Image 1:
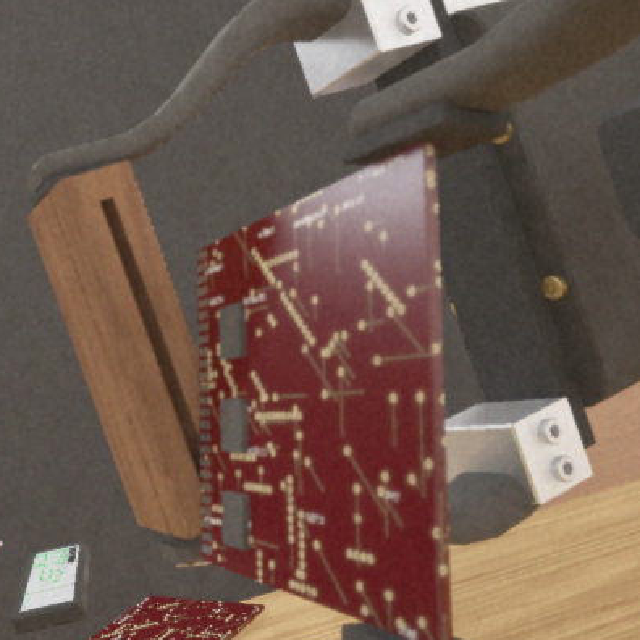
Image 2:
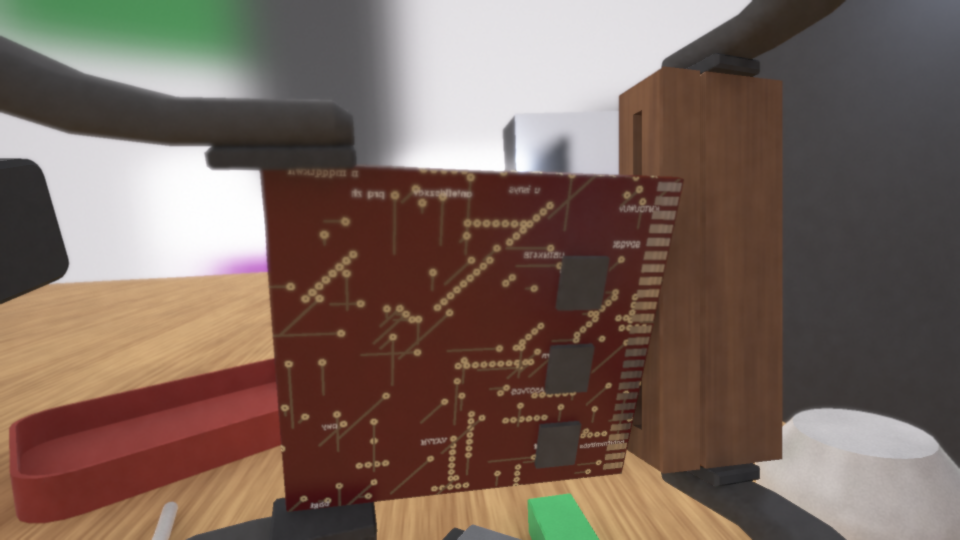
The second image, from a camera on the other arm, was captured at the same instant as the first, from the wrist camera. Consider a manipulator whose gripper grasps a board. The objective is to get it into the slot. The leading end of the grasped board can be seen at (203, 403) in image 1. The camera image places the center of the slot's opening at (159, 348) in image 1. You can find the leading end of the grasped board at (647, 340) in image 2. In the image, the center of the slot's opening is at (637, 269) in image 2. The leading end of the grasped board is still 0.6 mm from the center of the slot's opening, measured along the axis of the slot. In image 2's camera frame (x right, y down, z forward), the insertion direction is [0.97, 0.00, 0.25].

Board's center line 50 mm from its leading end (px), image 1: (405, 392)
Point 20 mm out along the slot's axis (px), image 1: (215, 333)
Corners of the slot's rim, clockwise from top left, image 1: (99, 200), (113, 196), (219, 493), (206, 499)
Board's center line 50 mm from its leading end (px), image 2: (314, 355)
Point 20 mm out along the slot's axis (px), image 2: (523, 269)
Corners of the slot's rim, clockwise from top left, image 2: (633, 114), (641, 109), (641, 430), (633, 425)
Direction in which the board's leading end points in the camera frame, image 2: [0.97, -0.01, 0.23]
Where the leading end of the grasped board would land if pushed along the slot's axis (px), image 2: (650, 340)
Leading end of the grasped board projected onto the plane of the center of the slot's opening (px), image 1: (201, 403)
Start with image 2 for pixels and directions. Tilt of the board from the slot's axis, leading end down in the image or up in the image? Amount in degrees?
Up, 0.4°
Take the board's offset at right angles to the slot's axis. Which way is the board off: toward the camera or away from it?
Toward the camera, 3 mm.
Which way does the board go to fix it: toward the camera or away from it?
Away from the camera, 3 mm.
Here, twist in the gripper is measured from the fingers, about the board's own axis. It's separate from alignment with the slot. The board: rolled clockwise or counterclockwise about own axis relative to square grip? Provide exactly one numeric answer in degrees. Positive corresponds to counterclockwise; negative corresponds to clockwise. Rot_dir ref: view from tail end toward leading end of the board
0.1
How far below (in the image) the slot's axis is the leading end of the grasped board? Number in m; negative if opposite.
0.011
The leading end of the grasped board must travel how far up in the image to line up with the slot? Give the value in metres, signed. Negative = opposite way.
0.011
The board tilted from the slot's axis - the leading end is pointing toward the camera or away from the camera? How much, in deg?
Toward, 1.4°
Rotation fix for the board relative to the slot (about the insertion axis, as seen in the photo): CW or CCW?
CCW
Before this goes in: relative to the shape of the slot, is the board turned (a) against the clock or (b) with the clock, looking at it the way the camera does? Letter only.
b
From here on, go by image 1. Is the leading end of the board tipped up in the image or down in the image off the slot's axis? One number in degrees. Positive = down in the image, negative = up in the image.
-0.7
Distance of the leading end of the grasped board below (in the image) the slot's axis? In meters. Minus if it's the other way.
0.010
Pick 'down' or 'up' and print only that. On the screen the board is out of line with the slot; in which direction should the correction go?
up
